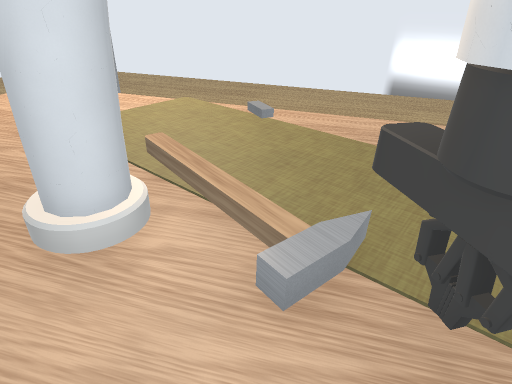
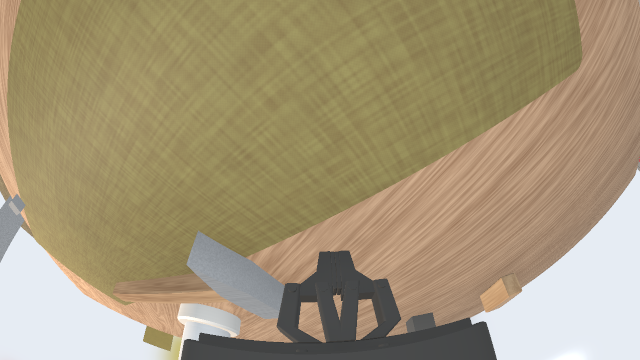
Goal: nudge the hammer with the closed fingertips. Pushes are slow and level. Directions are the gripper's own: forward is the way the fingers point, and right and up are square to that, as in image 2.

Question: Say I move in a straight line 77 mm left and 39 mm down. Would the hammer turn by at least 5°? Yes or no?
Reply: Yes

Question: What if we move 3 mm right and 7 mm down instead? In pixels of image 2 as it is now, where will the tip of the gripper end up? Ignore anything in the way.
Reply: (338, 261)
